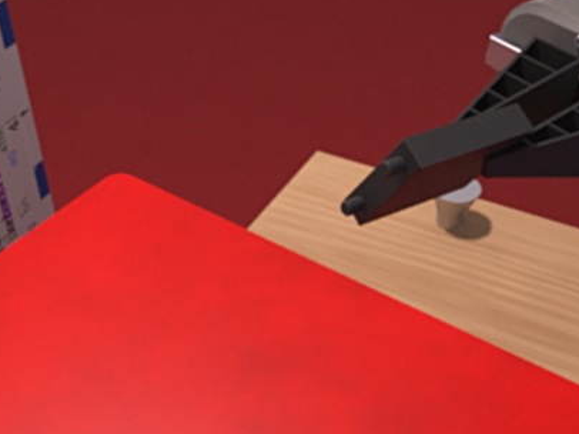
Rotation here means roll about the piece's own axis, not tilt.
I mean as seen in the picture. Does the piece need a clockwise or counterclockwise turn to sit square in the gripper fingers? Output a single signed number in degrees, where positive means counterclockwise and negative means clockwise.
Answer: +30
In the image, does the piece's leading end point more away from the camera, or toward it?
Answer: toward
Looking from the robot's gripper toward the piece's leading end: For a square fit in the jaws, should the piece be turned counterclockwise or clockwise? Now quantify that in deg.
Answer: clockwise, 30°
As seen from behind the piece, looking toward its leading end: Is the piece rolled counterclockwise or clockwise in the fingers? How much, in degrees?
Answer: counterclockwise, 30°
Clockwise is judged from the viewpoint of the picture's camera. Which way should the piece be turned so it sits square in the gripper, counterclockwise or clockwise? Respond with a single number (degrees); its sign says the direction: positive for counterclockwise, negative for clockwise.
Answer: +30
